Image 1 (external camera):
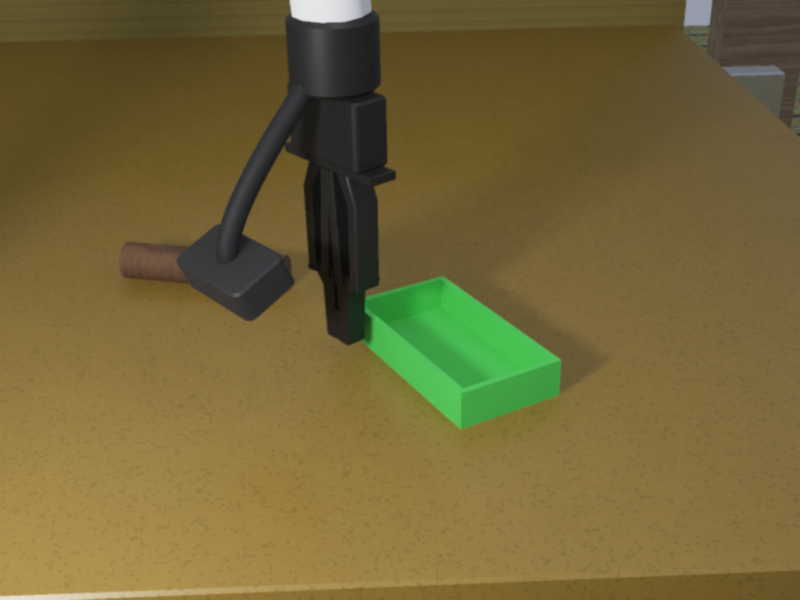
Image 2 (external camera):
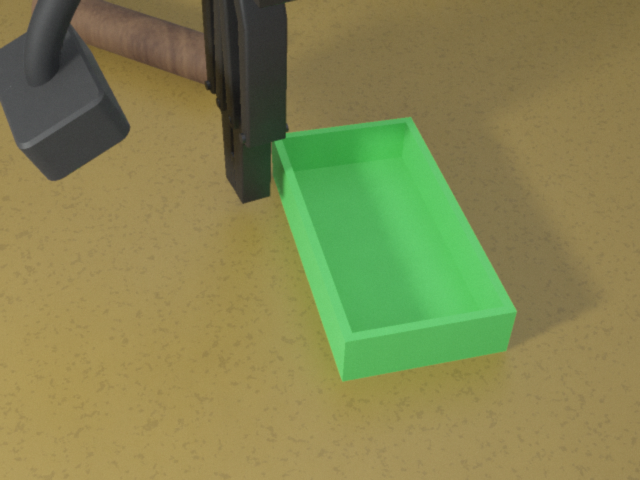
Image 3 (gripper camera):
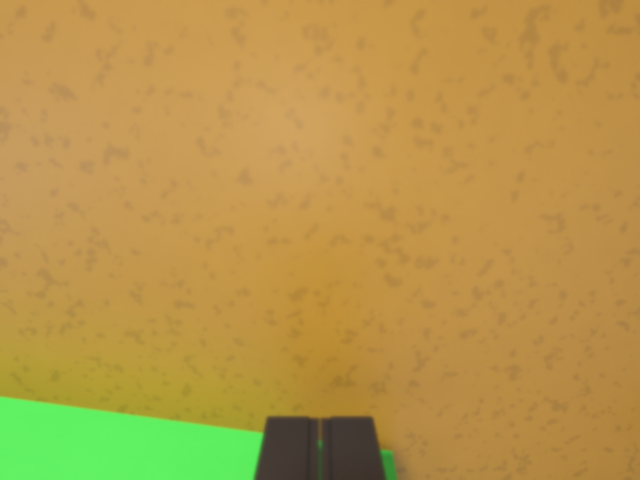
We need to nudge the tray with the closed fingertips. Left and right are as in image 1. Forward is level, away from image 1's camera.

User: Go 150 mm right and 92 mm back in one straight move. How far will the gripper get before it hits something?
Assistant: About 16 mm
